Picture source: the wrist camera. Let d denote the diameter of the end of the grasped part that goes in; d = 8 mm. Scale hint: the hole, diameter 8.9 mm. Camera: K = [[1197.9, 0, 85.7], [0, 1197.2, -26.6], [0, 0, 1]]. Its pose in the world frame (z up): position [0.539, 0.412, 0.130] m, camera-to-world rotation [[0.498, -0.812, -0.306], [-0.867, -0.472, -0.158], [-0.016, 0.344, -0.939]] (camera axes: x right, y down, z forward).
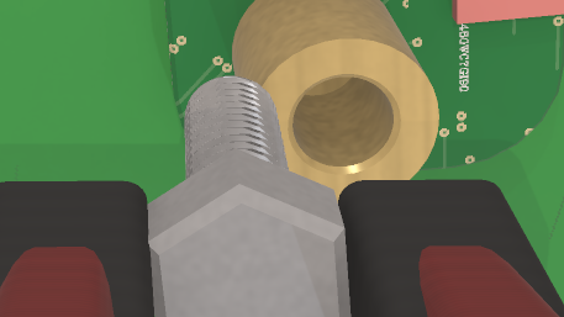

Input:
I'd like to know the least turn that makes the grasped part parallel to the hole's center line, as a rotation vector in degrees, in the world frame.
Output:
[4, -1, 0]
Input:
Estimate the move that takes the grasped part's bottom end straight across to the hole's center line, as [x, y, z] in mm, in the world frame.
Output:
[3.1, -10.3, 0.0]
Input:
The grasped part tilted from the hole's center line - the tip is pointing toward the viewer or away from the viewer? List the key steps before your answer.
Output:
If it were straight, the grasped part would be seen about 28° from end-on
It's seen about 24° from end-on
Its rear end leans 28 - 24 = 4° toward the viewer, so its tip points away from the viewer
=> away
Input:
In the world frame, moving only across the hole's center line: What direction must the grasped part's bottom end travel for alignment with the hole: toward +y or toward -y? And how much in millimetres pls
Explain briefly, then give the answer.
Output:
Move to the right ≈ 9.2 mm, along [0.75, -0.66, 0.00]
Move away from the viewer ≈ 5.7 mm, along [-0.66, -0.75, 0.00]
y: 9.2 × -0.66 + 5.7 × -0.75 = -10.3 mm
=> -y, 10.3 mm
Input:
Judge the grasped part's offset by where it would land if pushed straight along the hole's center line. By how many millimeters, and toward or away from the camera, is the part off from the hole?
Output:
5.7 mm toward the camera.
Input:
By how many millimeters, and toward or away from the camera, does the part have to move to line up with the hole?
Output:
5.7 mm away from the camera.
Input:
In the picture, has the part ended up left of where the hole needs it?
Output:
Yes
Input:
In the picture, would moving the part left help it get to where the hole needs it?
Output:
No
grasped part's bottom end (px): (230, 116)
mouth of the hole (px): (344, 125)
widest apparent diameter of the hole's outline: 102 px
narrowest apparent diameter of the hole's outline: 89 px
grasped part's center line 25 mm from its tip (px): (247, 270)
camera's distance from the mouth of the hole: 10.9 cm
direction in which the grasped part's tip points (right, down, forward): [0.07, -0.29, 0.96]
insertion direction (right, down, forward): [0.02, -0.34, 0.94]
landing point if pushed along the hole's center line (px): (226, 99)
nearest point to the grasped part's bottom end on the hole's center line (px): (351, 143)
